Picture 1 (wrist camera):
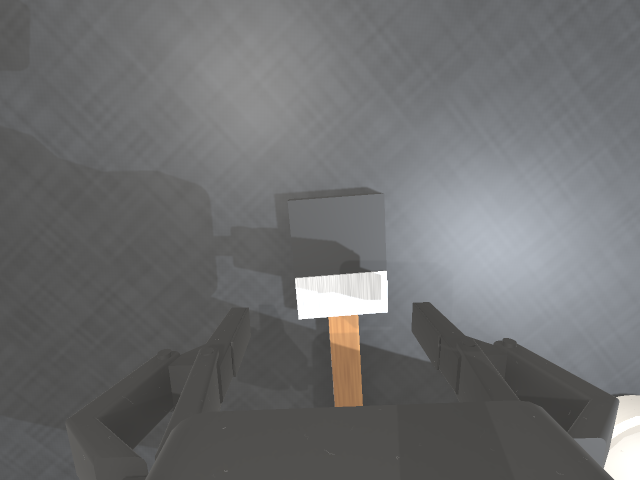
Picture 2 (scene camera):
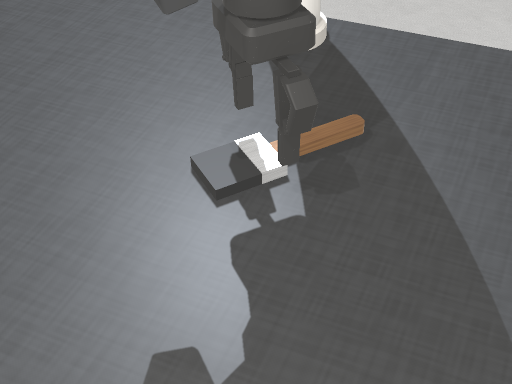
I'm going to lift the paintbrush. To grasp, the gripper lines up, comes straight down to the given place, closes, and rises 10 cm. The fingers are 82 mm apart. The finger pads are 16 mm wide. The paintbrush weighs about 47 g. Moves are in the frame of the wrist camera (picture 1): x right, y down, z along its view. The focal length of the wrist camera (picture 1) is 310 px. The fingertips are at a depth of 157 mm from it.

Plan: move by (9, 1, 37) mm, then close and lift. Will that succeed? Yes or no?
Yes
